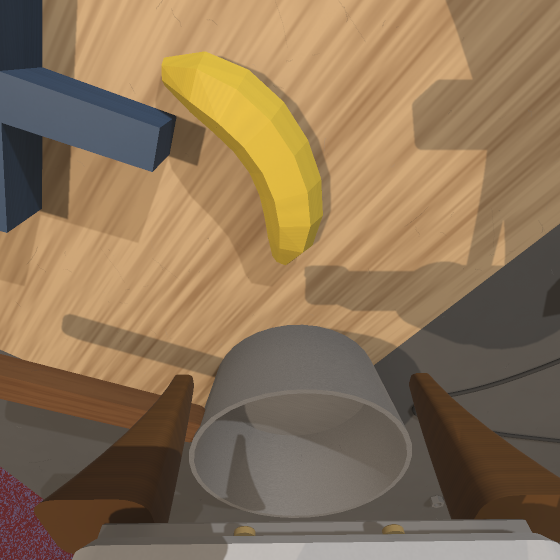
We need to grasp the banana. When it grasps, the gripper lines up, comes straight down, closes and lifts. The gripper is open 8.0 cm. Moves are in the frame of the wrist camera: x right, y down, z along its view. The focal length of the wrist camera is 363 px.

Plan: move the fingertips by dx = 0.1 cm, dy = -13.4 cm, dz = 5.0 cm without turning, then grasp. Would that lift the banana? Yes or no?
No

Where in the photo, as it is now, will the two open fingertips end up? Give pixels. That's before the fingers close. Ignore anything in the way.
(218, 88) and (376, 89)
